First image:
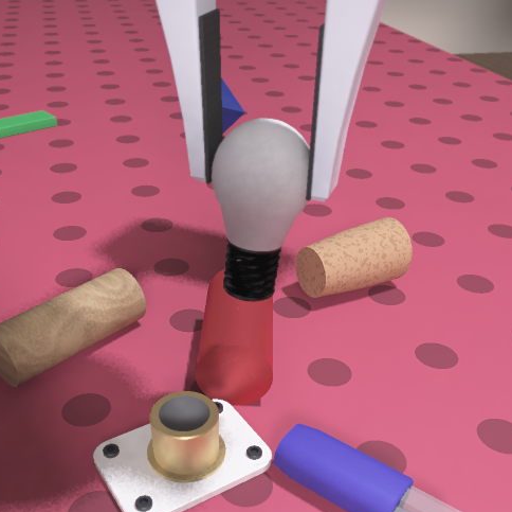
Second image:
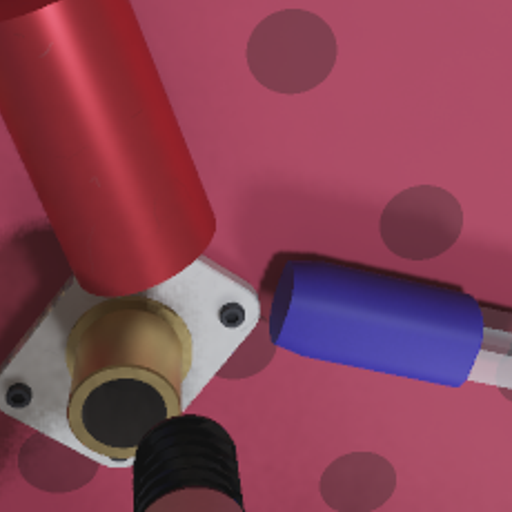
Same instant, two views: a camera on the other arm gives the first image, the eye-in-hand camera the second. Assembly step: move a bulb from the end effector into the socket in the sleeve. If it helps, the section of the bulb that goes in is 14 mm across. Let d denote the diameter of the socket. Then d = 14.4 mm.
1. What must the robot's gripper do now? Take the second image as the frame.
Tilt the bulb's back end 3° to the left and 5° further from the camera, pivoting on its leading end. Move the bulb 9.3 mm to the left and 20.6 mm further from the camera. Then push it straight in.
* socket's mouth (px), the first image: (184, 413)
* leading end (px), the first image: (248, 289)
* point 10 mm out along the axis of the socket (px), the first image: (182, 386)
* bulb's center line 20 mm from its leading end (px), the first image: (258, 214)
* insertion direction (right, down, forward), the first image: [-0.02, 0.73, 0.68]
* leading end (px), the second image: (184, 456)
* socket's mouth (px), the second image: (124, 413)
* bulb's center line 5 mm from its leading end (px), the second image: (186, 484)
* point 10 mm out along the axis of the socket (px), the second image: (120, 459)
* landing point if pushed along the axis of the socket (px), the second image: (185, 310)
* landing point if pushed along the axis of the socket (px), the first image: (244, 380)
